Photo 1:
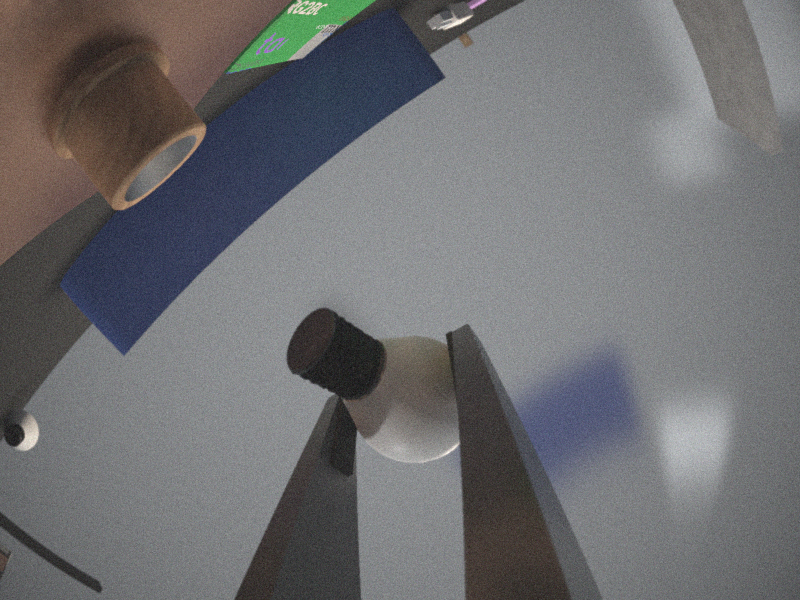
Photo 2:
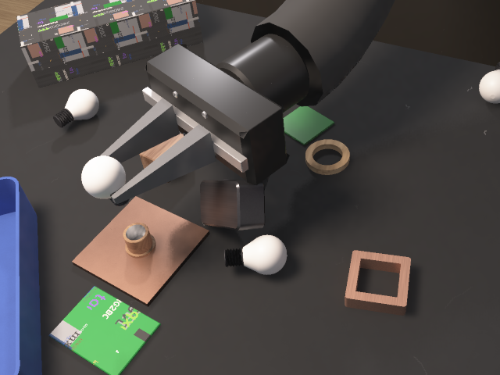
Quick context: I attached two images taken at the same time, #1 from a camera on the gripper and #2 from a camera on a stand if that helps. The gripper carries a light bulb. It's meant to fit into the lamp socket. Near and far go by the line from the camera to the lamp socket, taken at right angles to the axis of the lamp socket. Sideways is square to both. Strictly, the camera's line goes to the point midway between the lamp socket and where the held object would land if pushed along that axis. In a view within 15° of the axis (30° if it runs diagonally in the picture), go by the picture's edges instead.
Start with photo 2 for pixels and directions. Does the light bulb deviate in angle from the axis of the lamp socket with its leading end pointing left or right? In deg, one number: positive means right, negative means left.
11
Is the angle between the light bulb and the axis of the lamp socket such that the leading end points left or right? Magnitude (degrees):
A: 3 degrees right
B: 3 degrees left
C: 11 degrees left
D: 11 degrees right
D
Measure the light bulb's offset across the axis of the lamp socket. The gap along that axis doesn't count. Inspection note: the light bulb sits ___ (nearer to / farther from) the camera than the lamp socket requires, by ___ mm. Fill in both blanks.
Farther from, 0.9 mm
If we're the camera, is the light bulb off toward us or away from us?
away from us
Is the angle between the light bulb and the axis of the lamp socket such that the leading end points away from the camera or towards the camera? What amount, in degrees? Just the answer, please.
10 degrees away
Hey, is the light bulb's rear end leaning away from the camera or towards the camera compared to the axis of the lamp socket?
towards
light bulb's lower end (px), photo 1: [307, 338]
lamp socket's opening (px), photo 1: [160, 168]
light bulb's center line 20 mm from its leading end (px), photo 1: [380, 381]
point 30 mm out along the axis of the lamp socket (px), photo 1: [275, 300]
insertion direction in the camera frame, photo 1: [-0.57, -0.70, -0.42]
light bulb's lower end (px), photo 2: [121, 198]
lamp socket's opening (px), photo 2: [135, 232]
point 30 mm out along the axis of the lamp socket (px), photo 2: [125, 207]
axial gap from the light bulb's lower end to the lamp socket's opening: 39.4 mm
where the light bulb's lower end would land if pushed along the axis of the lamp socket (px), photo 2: [134, 231]
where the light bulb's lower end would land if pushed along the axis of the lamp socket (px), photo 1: [158, 172]
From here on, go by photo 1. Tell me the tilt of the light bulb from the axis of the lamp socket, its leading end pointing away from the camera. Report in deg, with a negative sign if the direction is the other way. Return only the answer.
-8
